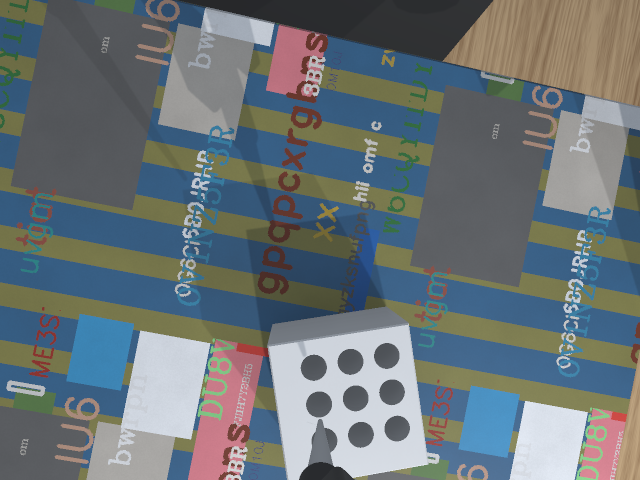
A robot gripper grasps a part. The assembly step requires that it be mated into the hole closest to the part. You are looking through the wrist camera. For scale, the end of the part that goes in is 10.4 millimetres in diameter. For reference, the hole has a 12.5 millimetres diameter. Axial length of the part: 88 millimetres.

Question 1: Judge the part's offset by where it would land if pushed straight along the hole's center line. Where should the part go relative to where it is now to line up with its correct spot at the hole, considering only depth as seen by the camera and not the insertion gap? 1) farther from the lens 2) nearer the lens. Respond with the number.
1
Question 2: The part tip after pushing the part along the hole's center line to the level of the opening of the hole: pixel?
(317, 402)
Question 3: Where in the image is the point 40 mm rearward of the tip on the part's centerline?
(320, 472)
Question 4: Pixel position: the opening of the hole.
(319, 404)
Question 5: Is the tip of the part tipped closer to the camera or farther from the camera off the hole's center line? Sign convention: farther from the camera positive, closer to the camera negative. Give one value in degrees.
+1
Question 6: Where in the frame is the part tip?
(320, 421)
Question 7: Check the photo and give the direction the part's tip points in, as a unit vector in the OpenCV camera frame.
[0.00, 0.00, 1.00]
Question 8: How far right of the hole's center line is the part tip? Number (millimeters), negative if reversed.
-1
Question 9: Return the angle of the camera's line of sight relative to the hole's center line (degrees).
22°
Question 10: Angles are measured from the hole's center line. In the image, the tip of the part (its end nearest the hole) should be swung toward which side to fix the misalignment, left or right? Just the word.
left
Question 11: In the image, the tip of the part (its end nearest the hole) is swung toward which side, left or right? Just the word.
right
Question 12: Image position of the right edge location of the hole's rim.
(332, 402)
